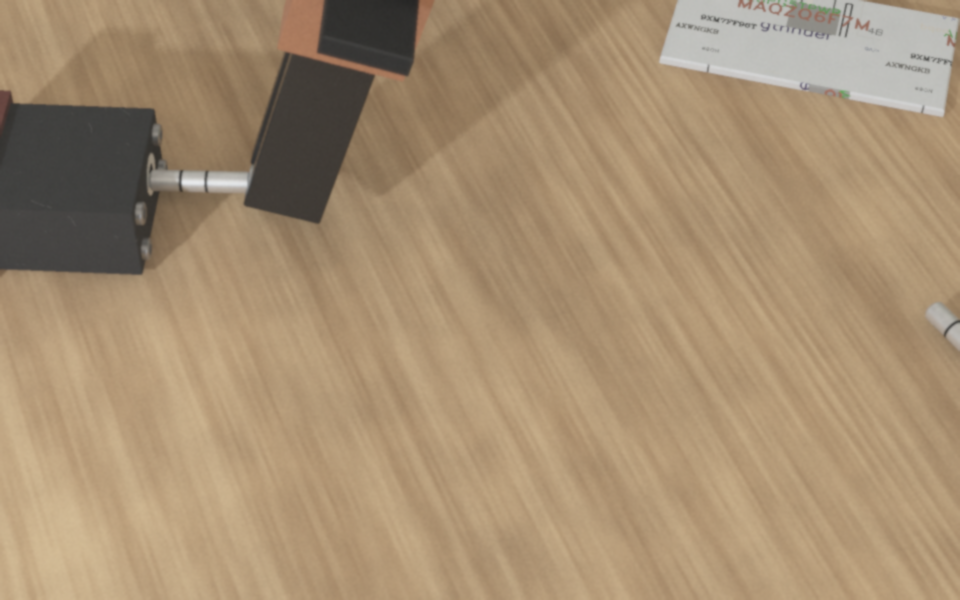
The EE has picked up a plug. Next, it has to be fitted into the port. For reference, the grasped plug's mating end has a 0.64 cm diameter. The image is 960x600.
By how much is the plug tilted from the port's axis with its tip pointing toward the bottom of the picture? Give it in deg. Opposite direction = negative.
+1
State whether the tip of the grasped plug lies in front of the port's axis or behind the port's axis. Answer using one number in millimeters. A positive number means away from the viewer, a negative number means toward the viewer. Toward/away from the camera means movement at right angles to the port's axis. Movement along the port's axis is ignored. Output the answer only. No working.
-2.1
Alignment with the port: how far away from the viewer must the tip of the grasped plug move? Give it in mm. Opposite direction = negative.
+2.1
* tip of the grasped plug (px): (150, 180)
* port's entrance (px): (150, 174)
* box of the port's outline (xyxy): [148, 163, 153, 185]
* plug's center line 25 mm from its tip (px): (234, 182)
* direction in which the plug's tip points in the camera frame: [-1.00, -0.03, 0.03]
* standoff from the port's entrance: 0.2 mm
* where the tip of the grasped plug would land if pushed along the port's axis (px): (149, 180)
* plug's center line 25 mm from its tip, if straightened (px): (234, 183)
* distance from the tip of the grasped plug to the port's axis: 2.7 mm
